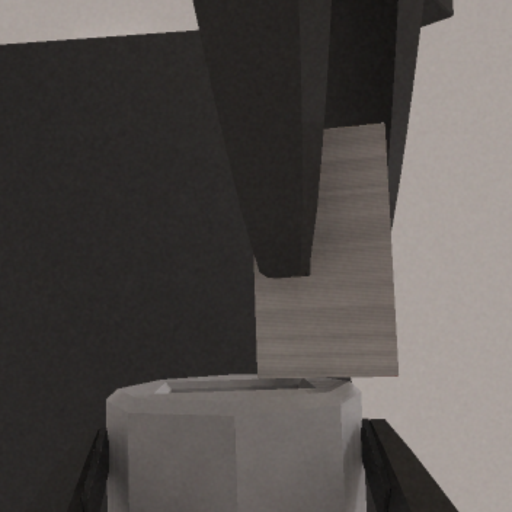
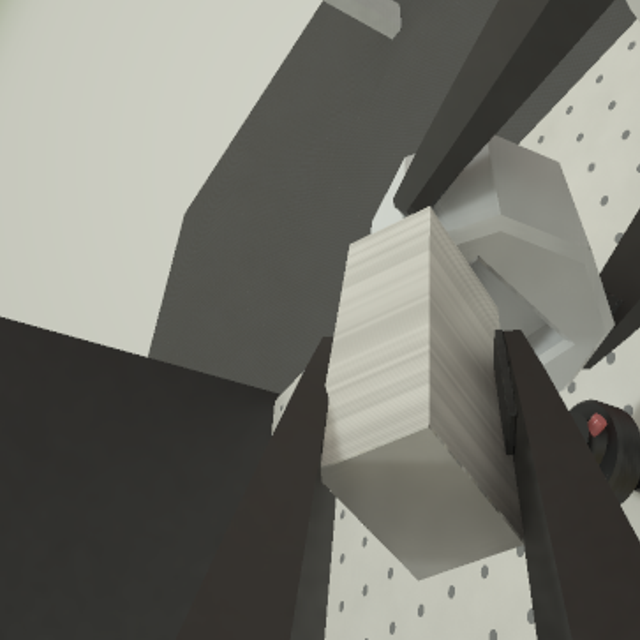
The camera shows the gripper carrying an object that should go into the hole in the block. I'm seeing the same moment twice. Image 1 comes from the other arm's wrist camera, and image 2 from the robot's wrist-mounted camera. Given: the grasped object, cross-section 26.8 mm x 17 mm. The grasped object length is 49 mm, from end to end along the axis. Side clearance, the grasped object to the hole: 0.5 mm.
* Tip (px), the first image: (329, 374)
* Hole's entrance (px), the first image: (234, 384)
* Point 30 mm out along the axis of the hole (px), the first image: (230, 239)
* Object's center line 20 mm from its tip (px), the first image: (325, 277)
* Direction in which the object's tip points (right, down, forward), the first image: [0.03, 0.99, -0.10]
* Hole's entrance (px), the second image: (488, 329)
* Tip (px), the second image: (425, 275)
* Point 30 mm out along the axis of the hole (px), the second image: (504, 452)
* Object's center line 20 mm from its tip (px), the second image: (424, 351)
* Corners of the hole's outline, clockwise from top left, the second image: (409, 314), (477, 264), (565, 344), (498, 388)
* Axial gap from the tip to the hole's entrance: 0.002 m
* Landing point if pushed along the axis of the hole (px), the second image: (425, 271)
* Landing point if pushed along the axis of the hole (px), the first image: (329, 381)

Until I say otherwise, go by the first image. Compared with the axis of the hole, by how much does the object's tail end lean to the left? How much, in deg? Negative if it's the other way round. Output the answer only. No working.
0.0

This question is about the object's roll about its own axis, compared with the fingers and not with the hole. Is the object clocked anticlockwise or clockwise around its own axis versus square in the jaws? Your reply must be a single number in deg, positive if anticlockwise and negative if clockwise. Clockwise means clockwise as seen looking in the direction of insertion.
28.6

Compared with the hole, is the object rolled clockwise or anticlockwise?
Clockwise

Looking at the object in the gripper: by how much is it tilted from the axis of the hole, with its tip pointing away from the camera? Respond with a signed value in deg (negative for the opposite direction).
-1.1

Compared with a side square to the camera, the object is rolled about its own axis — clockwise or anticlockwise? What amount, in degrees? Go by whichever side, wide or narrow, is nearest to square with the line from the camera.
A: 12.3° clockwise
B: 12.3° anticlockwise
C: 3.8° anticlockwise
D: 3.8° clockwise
D

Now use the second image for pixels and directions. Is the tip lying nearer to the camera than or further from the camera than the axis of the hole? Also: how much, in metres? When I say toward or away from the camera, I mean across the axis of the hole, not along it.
0.016 m nearer

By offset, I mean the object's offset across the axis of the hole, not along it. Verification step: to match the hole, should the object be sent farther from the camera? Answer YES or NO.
YES
